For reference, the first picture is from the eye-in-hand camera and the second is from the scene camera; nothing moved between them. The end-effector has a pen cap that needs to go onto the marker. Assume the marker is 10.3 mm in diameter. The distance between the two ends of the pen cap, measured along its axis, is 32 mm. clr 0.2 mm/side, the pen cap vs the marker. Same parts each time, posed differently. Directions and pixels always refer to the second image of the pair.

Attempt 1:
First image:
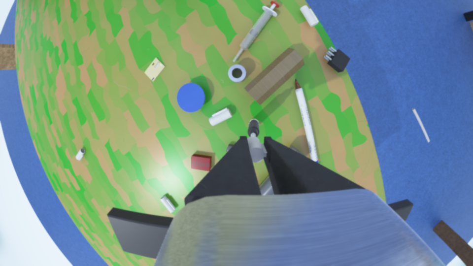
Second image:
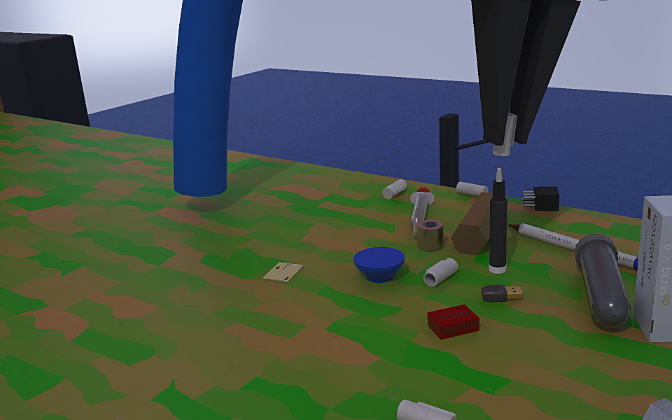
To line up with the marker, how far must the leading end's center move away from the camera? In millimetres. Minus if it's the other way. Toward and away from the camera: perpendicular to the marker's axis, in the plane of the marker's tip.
+2

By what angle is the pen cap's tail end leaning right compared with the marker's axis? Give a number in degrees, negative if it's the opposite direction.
+7
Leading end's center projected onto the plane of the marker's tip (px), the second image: [500, 169]

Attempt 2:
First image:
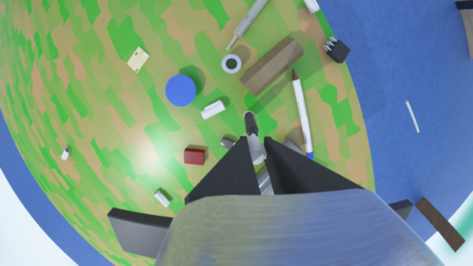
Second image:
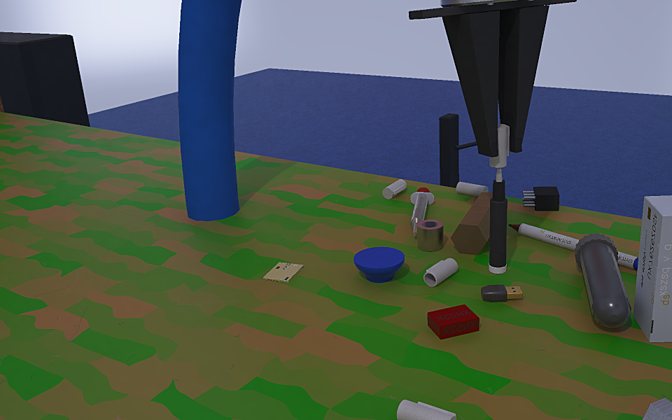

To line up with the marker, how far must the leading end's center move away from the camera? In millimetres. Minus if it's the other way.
+1

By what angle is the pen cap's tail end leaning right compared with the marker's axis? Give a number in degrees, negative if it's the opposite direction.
0

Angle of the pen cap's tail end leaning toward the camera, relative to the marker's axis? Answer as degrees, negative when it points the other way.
0
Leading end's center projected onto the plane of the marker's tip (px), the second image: [497, 169]
